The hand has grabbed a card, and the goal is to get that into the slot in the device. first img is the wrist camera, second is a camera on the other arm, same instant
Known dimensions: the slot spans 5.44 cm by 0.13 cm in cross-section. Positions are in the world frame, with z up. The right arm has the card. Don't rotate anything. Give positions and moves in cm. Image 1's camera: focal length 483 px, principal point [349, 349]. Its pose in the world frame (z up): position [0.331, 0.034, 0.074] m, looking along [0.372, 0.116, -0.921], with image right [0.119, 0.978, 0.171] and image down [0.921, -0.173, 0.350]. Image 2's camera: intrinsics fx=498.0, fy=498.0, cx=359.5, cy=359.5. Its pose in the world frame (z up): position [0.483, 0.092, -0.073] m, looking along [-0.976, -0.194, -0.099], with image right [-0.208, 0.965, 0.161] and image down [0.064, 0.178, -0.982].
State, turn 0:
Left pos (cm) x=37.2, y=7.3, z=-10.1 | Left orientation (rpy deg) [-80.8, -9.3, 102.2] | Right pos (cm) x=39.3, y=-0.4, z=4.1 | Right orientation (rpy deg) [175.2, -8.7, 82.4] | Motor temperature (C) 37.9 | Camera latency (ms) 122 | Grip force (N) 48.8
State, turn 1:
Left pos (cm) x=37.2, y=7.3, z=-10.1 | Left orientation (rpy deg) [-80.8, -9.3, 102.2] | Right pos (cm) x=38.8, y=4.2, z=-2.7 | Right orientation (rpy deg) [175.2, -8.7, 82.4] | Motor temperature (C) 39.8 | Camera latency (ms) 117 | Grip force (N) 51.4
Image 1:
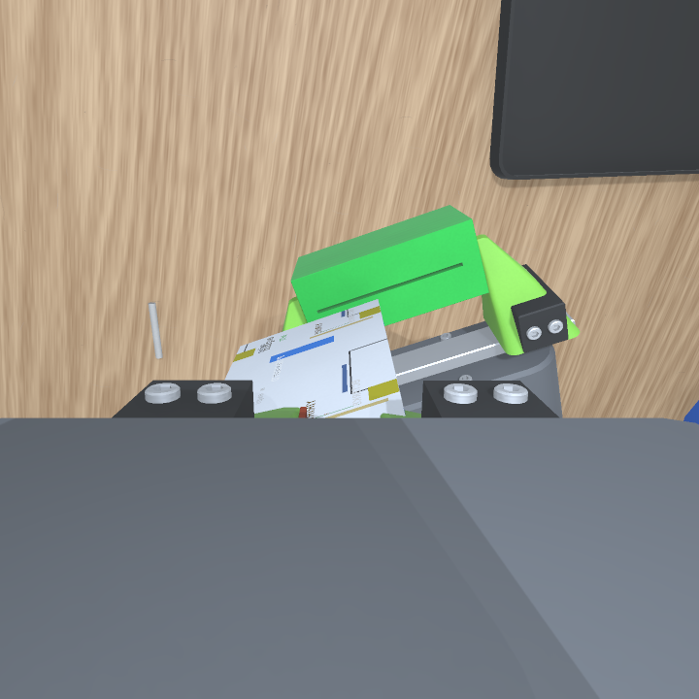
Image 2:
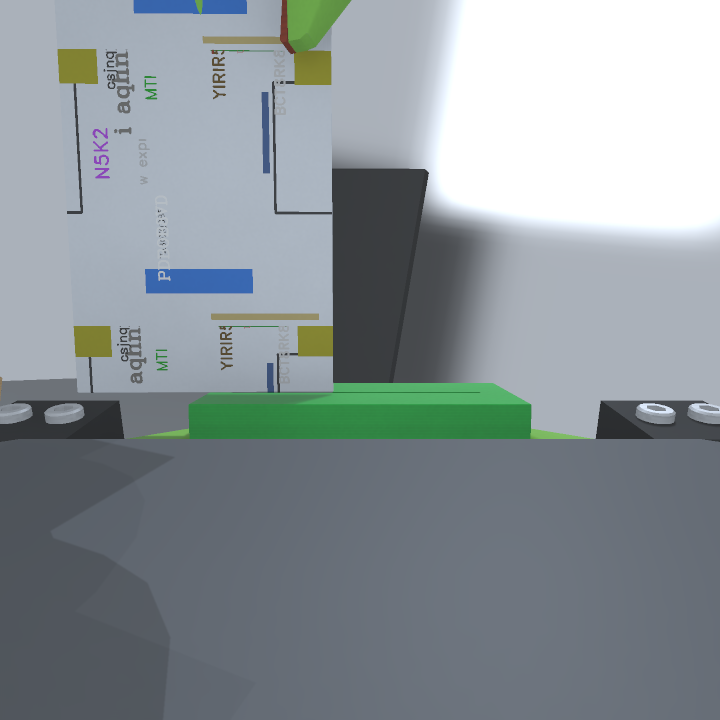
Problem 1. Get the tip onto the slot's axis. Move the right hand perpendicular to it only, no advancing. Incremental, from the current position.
x=-1.0, y=3.0, z=0.5
